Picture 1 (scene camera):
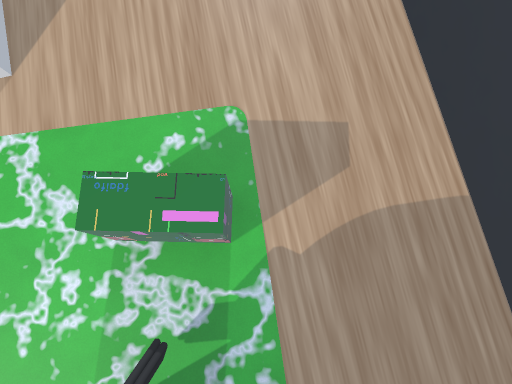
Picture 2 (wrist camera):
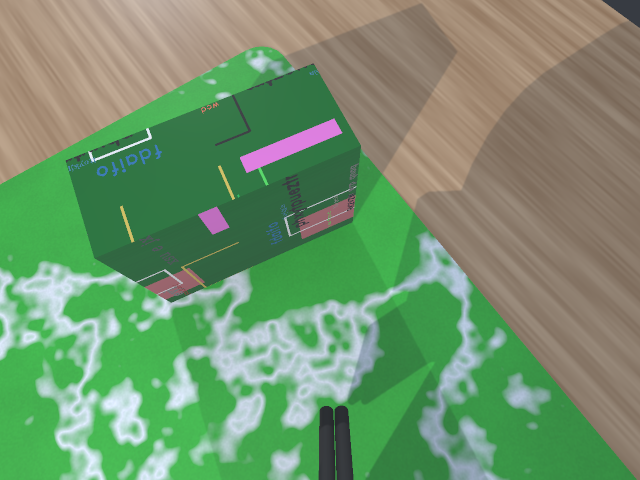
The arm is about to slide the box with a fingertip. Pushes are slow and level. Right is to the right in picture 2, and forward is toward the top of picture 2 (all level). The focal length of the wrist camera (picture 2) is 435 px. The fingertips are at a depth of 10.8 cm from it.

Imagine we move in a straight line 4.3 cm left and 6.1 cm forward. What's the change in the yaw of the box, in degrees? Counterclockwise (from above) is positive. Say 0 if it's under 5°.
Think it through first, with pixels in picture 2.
The push goes from [334, 425] to [190, 203].
In picture 2, it goes mostly up.
The center of mass is at [234, 196]. Projected to the push's height, it's at [242, 213].
The push's line passes left of the center of mass.
Pushing up, left of the center of mass, turns it clockwise.
Answer: -41
